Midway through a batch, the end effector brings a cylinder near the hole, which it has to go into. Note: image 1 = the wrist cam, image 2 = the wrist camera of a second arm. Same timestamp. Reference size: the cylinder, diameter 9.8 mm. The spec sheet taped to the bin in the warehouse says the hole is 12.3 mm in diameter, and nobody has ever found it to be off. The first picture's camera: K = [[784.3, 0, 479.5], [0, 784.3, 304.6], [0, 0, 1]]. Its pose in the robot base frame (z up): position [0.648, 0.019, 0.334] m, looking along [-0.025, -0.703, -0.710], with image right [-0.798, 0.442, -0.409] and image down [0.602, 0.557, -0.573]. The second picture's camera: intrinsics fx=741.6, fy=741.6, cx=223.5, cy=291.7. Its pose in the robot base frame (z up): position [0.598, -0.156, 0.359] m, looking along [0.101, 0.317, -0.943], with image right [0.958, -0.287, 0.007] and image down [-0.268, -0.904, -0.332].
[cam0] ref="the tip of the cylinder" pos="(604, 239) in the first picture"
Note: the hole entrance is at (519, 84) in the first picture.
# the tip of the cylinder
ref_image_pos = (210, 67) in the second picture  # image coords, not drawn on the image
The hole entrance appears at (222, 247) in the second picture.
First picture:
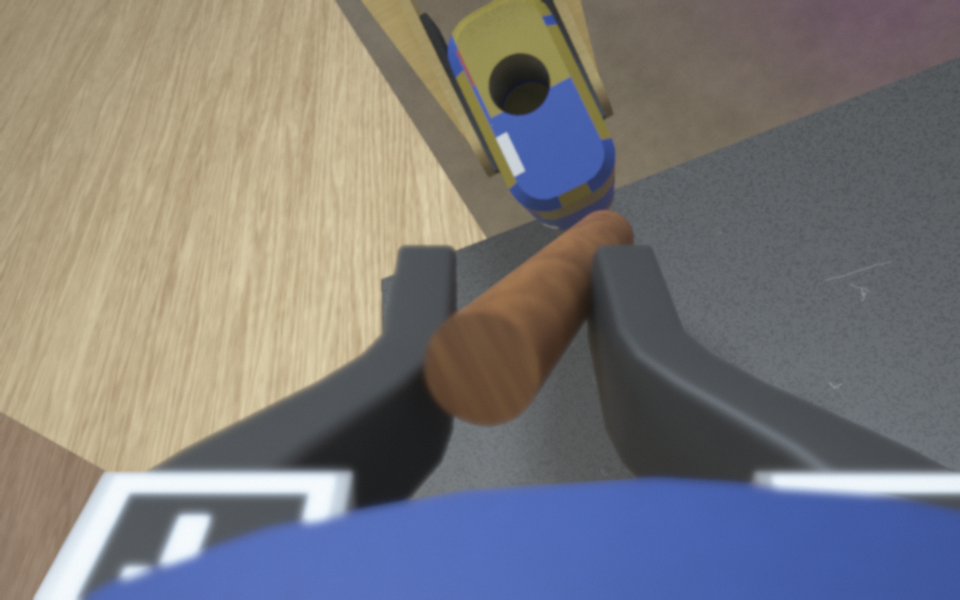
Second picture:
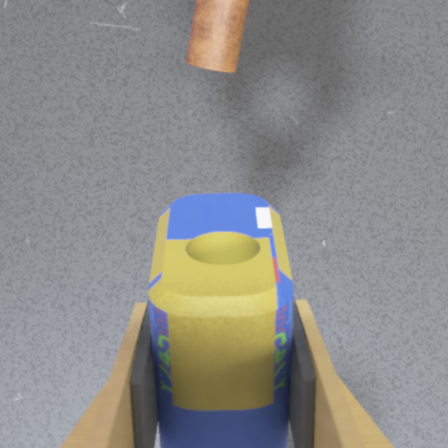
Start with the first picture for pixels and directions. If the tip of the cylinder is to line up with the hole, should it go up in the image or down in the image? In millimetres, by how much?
up, 32.1 mm

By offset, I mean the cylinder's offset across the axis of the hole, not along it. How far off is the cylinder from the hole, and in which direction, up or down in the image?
32.1 mm down

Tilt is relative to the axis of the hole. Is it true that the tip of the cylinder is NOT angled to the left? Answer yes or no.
yes

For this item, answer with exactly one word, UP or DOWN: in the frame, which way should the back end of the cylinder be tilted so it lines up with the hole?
UP

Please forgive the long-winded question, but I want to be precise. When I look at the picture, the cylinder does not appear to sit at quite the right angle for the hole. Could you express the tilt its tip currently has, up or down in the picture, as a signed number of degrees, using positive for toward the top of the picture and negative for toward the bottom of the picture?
+12°

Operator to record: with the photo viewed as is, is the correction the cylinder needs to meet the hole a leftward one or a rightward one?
Leftward

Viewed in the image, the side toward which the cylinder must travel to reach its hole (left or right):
Left

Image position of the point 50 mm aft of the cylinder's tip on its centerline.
(540, 306)

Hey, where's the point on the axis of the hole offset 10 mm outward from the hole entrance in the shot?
(512, 70)

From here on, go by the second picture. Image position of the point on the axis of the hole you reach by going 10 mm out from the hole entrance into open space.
(221, 190)

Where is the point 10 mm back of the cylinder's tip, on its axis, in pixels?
(220, 12)

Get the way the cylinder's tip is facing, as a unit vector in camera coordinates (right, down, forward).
[-0.19, 0.91, 0.37]

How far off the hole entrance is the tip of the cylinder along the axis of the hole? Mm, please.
20.9 mm

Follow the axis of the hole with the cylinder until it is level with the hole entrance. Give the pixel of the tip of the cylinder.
(213, 169)

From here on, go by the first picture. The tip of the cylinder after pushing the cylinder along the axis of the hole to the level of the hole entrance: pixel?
(605, 246)

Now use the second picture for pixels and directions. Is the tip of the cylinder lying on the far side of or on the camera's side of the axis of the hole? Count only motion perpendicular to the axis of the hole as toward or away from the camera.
far side

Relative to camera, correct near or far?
Near
